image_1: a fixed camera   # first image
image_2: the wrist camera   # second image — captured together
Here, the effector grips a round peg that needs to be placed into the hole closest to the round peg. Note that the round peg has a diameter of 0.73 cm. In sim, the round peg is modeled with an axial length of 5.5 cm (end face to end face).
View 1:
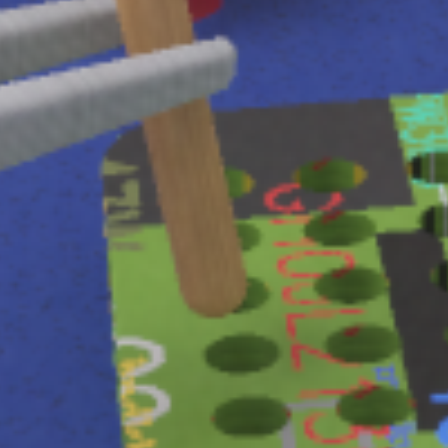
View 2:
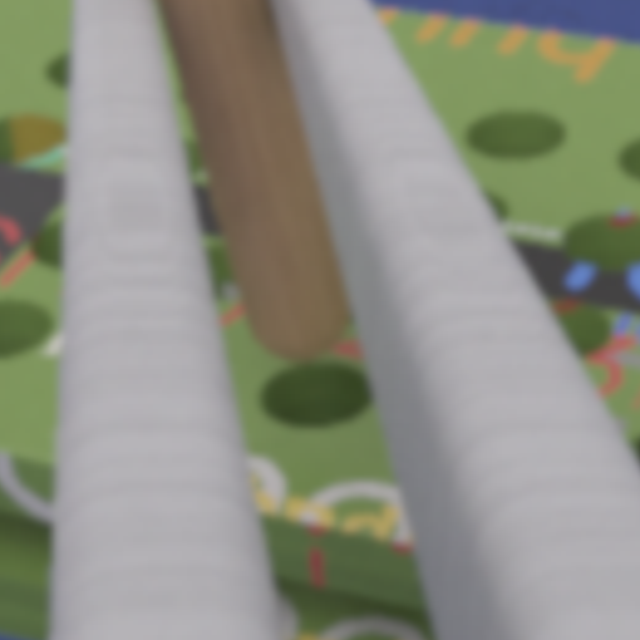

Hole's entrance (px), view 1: (241, 353)
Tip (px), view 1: (220, 314)
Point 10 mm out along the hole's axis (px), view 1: (237, 270)
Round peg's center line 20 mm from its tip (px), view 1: (182, 142)
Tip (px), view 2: (308, 348)
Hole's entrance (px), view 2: (316, 394)
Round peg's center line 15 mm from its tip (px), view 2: (262, 176)
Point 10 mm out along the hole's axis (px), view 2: (306, 274)
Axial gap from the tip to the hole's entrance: 5.4 mm
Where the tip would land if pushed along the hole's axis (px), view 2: (313, 413)
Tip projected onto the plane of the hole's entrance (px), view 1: (222, 358)

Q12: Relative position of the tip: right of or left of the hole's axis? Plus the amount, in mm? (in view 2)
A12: 0.3 mm left

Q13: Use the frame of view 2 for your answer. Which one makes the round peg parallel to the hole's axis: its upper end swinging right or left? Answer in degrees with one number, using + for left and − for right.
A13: -8

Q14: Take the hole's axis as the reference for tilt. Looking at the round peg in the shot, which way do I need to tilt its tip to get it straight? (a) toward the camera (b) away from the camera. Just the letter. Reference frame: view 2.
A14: a

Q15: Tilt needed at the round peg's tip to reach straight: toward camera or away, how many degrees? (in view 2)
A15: Toward, 5°

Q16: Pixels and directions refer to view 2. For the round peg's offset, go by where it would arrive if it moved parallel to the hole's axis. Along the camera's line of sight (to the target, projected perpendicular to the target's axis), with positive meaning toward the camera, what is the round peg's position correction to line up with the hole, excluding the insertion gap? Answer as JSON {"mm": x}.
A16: {"mm": -2.2}

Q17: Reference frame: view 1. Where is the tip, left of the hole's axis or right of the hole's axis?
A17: Left

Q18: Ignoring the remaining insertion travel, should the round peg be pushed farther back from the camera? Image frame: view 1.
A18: Yes.
